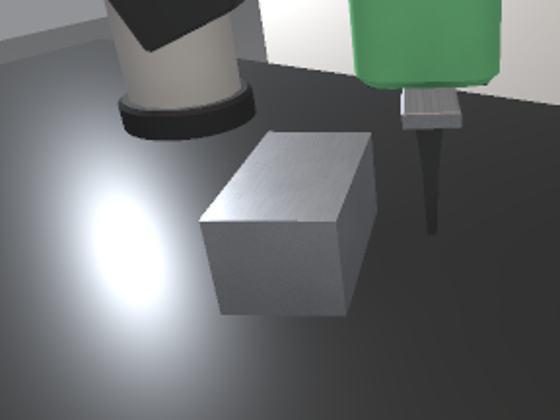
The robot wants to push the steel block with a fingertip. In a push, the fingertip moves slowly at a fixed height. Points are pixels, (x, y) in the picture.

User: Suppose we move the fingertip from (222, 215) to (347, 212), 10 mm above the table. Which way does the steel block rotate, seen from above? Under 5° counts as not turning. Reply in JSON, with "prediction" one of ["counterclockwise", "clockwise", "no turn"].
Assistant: {"prediction": "clockwise"}
